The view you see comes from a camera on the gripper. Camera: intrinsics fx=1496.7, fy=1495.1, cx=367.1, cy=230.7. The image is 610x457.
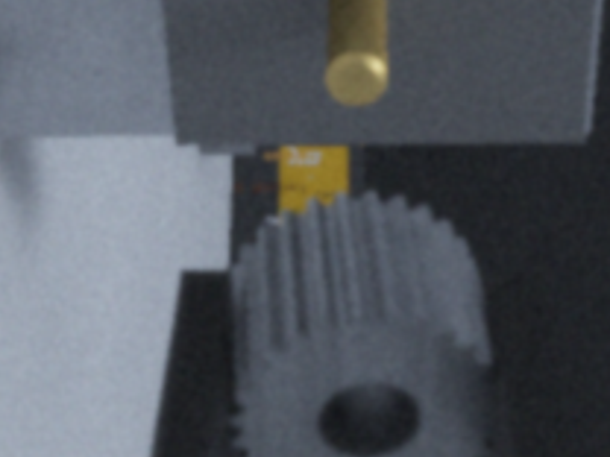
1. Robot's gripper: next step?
Swing the gripped part's back end 5° left and 2° to the near side, pivoting on its leading end. Shift the gripped part 1 mm to the far side. Then push it straight on.
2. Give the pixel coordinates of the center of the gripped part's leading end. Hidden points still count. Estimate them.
(352, 292)
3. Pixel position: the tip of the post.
(356, 83)
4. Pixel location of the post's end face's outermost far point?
(356, 103)
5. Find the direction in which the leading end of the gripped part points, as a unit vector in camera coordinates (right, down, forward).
[-0.09, -0.60, 0.79]
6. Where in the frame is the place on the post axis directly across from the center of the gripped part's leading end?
(354, 304)
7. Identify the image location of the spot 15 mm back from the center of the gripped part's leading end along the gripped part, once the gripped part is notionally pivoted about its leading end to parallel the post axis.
(351, 409)
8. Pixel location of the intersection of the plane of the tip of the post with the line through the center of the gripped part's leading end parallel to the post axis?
(354, 72)
